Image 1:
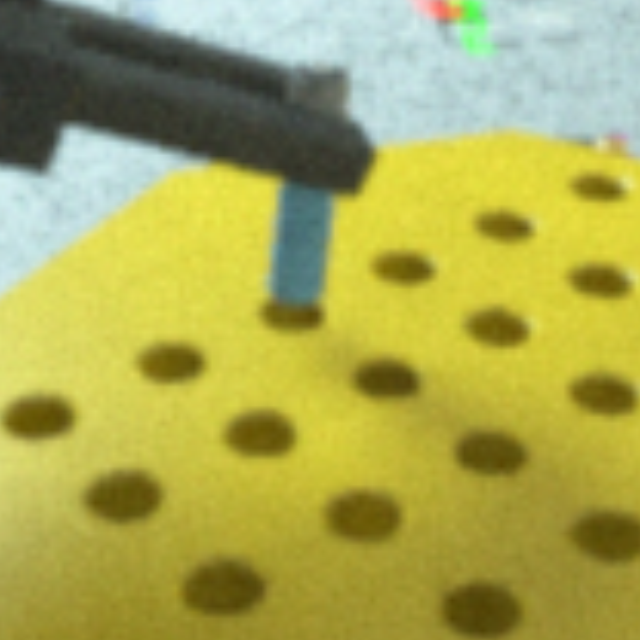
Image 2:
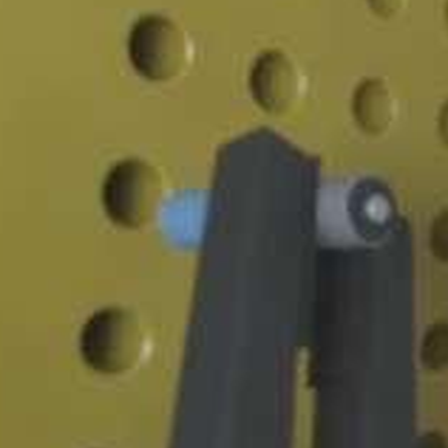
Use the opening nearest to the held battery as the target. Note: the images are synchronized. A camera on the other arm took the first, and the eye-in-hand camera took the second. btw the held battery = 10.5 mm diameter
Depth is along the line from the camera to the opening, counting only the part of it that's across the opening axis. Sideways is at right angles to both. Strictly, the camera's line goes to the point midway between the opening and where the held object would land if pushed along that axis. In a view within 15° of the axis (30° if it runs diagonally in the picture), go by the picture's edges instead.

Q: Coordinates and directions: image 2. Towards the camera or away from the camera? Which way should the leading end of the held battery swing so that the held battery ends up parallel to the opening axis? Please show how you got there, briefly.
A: Leading end at (181, 219)
30 mm back along its center line: (302, 214)
If it were straight, that would be at (295, 235)
The difference has a component of 5.7 px away from the camera
At about 5.35 px/mm, that's 5.7 / 5.35 = 1.1 mm
Its tail end leans asin(1.1 / 30) = 2° that way, so its leading end points towards the camera
=> Away
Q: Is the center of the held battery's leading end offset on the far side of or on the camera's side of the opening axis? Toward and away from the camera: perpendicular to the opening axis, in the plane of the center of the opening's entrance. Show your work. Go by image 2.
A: Image 2: leading end at (181, 219), opening at (136, 194)
Image 1: leading end at (295, 290), opening at (294, 312)
Let g be the gap along the axis, d the offset away from image 2's camera, and s the offset downward in image 2
s ≈ 3.1 mm
In image 2 it looks 8.0 mm out along the axis: 0.5 g + 0.87 d - 0.02 s = 8.0
In image 1 it looks 4.0 mm out along the axis: 0.84 g - 0.43 d - 0.33 s = 4.0
Solving: g = 8.3 mm, d = 4.5 mm
=> Far side
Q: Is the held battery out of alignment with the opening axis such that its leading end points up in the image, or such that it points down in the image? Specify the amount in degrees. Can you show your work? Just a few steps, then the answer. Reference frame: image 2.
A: Leading end at (181, 219)
30 mm back along its center line: (302, 214)
If it were straight, that would be at (295, 235)
The difference has a component of 21.5 px up in the image
At about 6.56 px/mm, that's 21.5 / 6.56 = 3.3 mm
Its tail end leans asin(3.3 / 30) = 6° that way, so its leading end points down in the image
=> 6° down
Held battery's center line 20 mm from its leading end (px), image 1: (307, 195)
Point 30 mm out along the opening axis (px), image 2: (238, 208)
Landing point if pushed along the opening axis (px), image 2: (156, 214)
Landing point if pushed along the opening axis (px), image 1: (296, 327)
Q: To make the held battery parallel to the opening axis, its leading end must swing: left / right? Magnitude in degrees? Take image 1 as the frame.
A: 6° right
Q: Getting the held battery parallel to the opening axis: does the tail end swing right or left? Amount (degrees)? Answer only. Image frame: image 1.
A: 6° left
